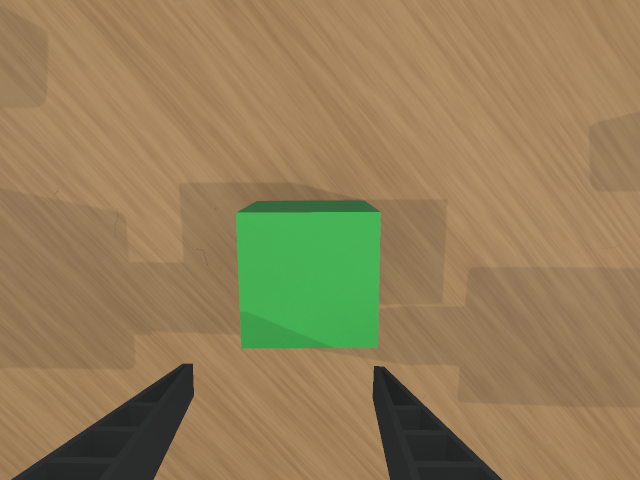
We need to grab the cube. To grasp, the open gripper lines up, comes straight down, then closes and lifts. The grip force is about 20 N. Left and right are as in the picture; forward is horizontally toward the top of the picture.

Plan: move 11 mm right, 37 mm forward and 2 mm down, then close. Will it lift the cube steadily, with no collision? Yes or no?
Yes

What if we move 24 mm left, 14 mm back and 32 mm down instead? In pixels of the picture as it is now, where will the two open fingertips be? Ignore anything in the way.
[161, 371] and [305, 373]

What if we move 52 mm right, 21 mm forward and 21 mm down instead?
[343, 299] and [502, 302]

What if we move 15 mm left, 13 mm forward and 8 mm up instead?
[137, 354] and [331, 357]

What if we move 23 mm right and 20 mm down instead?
[267, 352] and [424, 354]

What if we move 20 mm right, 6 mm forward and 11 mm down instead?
[255, 348] and [423, 351]
